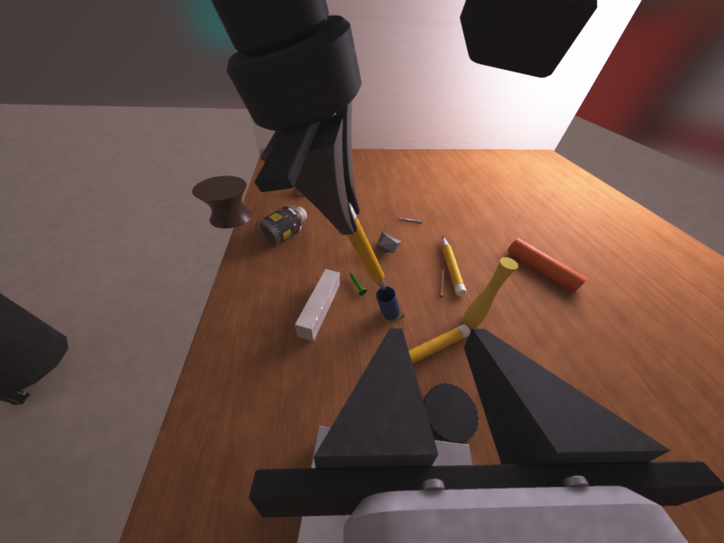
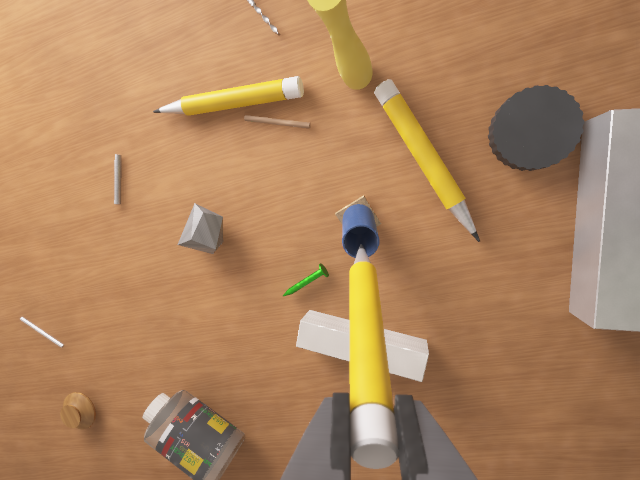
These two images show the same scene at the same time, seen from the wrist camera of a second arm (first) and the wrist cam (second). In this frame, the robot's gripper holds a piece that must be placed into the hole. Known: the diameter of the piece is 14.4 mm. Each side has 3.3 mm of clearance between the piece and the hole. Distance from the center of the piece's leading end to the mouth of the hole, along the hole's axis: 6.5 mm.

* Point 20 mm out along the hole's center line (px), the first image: x=382, y=285
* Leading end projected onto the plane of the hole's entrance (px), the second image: x=360, y=241
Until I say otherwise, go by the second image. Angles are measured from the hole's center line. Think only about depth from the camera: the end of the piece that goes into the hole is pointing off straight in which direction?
Toward the camera
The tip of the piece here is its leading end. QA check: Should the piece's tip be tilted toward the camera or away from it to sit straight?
The tip should be tilted 6° away from the camera.
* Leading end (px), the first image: x=385, y=291
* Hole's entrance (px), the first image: x=385, y=294
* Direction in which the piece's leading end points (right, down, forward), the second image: [0.07, -0.47, 0.88]
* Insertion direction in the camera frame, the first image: [0.23, 0.57, 0.79]
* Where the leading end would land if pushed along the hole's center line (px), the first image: x=386, y=294
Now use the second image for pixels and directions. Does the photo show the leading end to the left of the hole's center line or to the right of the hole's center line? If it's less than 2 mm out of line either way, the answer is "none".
none
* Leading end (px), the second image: x=361, y=245
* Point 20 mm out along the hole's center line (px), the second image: x=362, y=255
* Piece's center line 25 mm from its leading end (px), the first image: x=379, y=280
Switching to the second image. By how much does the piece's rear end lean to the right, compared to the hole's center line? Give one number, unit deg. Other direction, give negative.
-1
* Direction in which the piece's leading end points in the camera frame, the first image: [0.33, 0.57, 0.75]
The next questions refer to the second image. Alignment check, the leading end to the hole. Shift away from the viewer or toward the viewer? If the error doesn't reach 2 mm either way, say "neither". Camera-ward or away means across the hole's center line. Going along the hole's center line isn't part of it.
neither
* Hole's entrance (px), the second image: x=360, y=242
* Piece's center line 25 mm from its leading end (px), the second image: x=362, y=267
